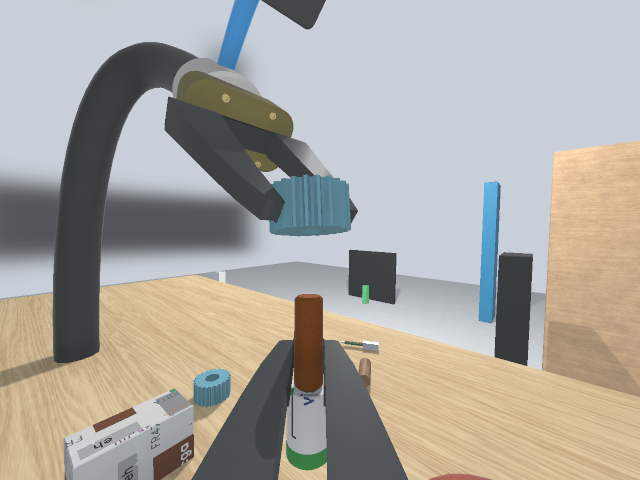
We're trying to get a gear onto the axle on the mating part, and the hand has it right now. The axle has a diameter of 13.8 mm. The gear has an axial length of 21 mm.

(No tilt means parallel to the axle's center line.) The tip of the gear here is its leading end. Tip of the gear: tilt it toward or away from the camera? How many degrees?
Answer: Away, 3°

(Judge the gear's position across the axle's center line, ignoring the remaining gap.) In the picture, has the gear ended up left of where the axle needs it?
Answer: No

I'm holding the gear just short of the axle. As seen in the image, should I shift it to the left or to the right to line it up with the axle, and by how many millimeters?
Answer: To the left, 0.8 mm

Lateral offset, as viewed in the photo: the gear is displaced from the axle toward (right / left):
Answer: Right

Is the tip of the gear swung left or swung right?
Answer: It's swung right.
